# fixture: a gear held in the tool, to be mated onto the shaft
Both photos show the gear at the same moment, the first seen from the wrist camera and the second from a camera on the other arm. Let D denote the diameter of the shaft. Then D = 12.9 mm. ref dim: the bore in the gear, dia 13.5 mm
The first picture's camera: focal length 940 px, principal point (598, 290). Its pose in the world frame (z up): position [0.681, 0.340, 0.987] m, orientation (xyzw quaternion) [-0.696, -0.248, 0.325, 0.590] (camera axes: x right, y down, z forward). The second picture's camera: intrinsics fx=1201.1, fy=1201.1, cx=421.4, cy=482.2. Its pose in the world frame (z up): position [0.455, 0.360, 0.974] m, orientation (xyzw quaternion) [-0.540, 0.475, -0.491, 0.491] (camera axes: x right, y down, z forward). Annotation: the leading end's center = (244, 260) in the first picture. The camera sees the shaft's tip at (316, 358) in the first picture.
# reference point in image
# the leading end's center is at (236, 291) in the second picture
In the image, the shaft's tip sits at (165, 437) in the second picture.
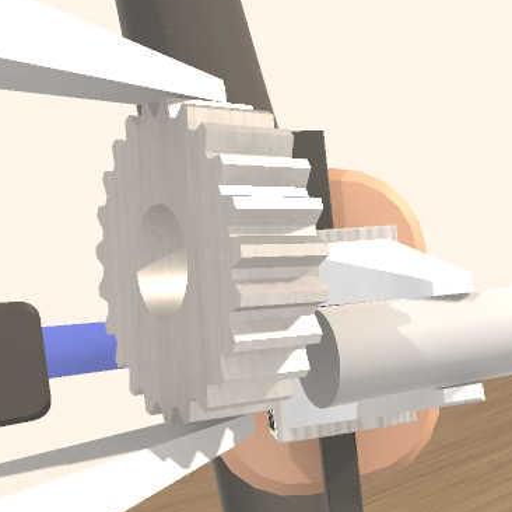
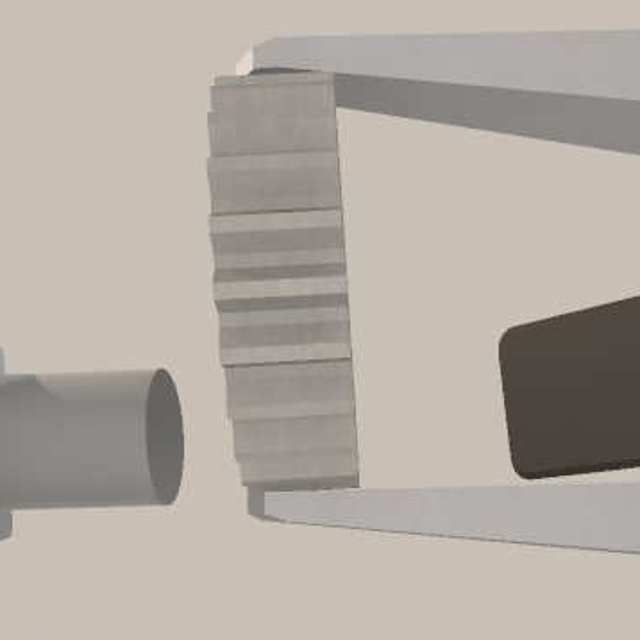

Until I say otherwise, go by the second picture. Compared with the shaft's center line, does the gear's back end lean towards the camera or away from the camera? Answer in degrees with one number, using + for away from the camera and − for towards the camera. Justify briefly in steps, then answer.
Leading end at (236, 291)
10 mm back along its center line: (344, 285)
If it were straight, that would be at (344, 286)
The difference has a component of 1.7 px away from the camera
At about 1.5 px/mm, that's 1.7 / 1.5 = 1.1 mm
Its back end leans asin(1.1 / 10) = 6° that way, so its leading end points towards the camera
Answer: 6
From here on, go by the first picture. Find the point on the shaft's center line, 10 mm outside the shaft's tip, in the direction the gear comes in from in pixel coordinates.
(238, 369)
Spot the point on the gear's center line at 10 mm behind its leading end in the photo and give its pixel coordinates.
(162, 262)
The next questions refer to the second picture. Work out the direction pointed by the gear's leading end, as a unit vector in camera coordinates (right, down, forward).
[-1.00, 0.06, -0.05]
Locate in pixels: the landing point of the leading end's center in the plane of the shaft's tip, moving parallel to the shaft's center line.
(156, 294)
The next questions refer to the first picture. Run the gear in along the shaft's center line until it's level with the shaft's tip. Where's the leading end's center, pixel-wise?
(302, 256)
